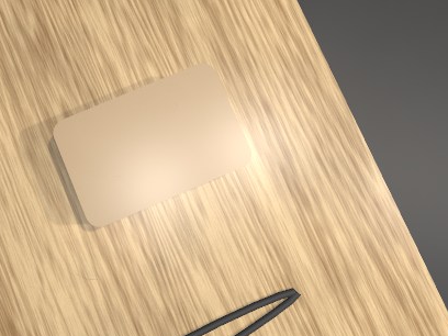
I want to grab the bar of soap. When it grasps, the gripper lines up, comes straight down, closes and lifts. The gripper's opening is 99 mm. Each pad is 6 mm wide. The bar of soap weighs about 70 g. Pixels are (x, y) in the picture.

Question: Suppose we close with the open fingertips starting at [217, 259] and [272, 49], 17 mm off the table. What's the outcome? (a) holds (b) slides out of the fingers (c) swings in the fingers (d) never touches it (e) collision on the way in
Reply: b
